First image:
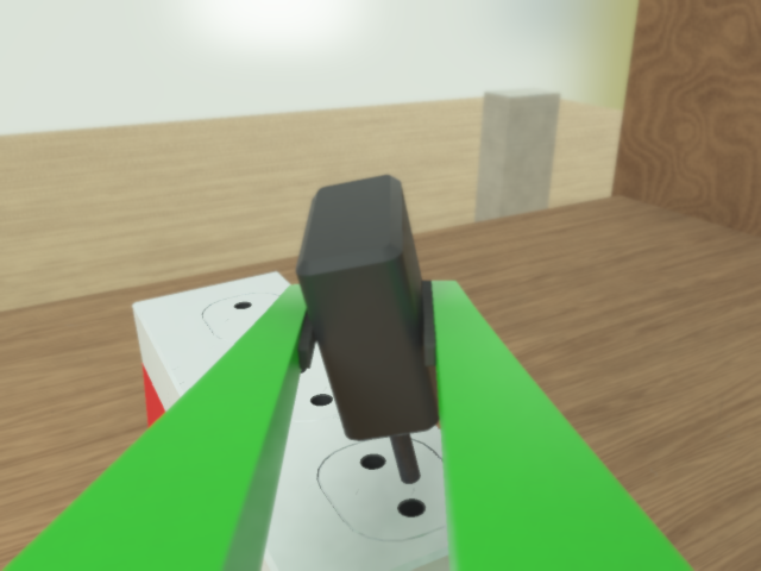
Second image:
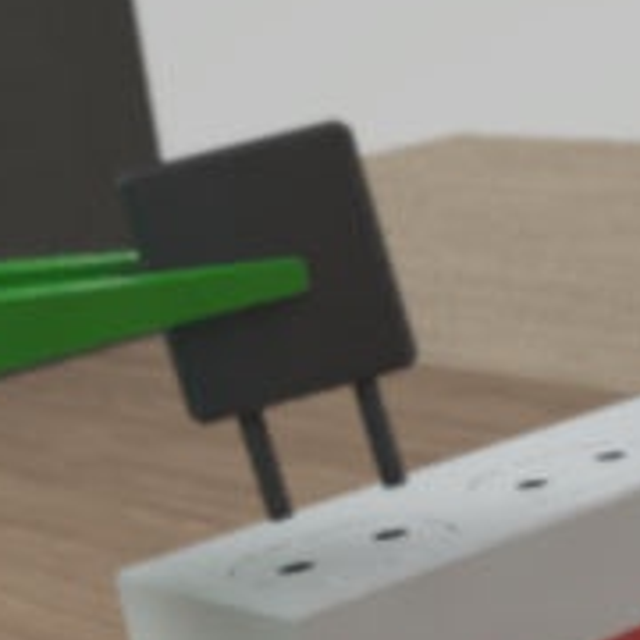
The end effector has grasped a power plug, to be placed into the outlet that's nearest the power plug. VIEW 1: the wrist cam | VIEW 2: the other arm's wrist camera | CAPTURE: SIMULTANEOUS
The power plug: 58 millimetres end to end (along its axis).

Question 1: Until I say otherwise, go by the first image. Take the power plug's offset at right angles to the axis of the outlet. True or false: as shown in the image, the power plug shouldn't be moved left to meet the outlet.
False
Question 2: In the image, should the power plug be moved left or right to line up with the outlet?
Left
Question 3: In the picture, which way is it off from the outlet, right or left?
right
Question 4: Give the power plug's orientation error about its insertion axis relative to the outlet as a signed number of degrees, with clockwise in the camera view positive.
28°
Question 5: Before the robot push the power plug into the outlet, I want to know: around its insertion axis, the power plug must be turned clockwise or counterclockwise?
Counterclockwise
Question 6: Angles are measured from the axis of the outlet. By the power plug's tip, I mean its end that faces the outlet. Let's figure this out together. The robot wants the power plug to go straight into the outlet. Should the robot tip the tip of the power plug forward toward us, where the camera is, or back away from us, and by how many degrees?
Forward toward us, 5 degrees.
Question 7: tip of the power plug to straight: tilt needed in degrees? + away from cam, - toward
-5°
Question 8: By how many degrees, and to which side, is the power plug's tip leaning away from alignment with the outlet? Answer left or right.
10 degrees, right
